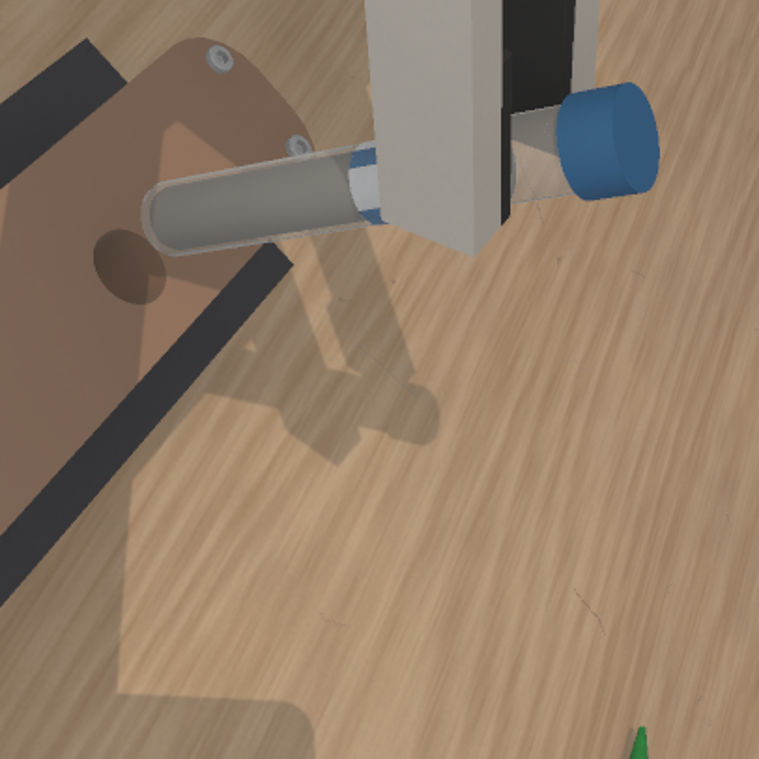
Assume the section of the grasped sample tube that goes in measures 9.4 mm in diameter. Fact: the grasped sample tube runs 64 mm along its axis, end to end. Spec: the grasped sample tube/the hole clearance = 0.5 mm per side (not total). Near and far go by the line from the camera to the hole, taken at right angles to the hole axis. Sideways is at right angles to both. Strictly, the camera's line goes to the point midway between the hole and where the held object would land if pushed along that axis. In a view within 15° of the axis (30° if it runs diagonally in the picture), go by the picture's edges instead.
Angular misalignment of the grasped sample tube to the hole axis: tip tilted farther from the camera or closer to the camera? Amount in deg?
1 degree closer
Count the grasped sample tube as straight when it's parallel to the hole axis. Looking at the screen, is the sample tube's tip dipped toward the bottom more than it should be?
No
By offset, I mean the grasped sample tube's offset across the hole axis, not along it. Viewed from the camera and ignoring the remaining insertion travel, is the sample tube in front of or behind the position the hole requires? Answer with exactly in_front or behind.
behind
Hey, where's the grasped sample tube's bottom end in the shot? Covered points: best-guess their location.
(165, 220)
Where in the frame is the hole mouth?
(130, 266)
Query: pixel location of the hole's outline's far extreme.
(154, 247)
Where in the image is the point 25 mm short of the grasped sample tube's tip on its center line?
(326, 191)
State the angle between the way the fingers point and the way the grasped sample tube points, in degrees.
64
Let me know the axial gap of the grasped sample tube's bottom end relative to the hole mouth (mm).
8
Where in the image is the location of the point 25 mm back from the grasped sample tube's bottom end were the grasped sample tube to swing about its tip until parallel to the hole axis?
(282, 124)
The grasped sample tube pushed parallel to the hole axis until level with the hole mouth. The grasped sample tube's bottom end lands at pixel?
(132, 246)
